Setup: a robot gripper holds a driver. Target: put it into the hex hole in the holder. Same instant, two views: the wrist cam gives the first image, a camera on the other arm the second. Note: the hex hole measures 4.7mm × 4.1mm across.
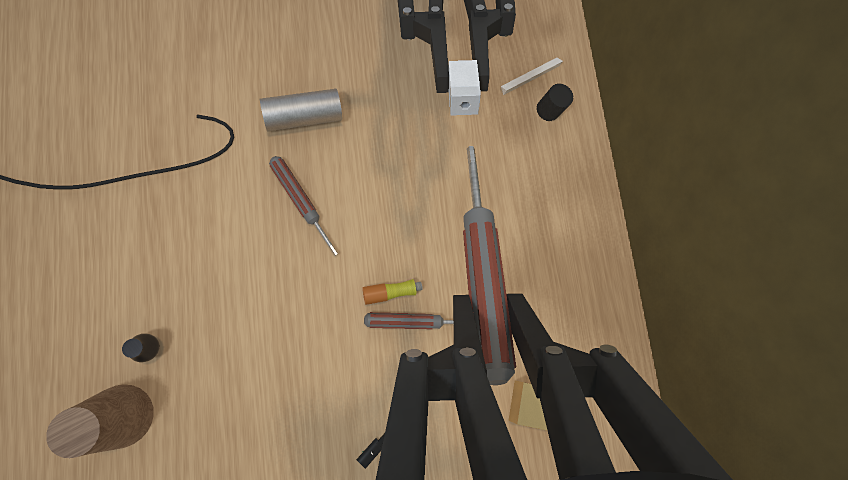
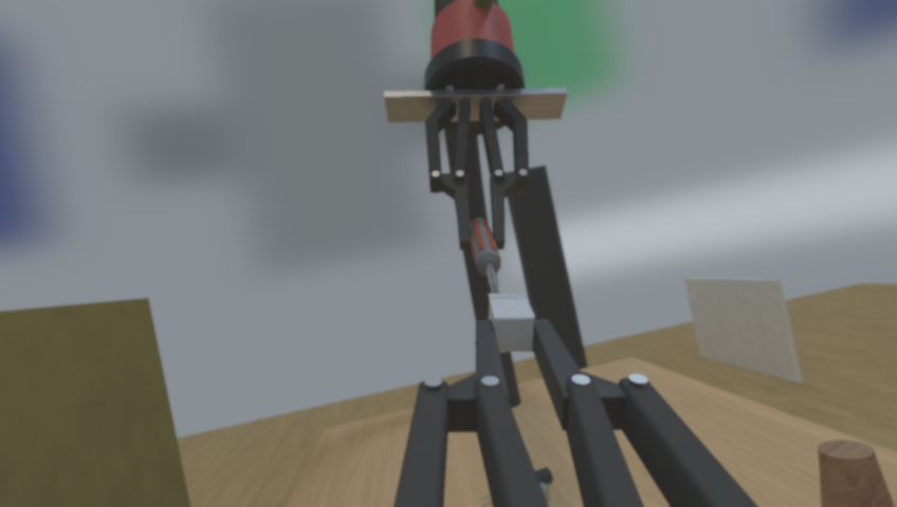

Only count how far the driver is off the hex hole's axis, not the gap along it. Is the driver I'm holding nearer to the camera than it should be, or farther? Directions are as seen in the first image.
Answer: It's farther than it should be.

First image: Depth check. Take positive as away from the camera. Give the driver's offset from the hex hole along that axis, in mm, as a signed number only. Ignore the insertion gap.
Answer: +4

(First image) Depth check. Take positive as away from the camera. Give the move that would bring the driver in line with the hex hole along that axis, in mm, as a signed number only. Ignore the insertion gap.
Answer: -4

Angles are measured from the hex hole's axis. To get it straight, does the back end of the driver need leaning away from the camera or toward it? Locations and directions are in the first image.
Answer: Away from the camera

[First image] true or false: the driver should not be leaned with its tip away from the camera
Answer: true

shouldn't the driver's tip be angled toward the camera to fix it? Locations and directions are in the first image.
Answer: yes

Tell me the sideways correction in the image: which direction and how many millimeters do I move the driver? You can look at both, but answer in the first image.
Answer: Left, 1 mm

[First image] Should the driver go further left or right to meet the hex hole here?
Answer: left

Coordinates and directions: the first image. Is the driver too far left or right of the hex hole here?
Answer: right
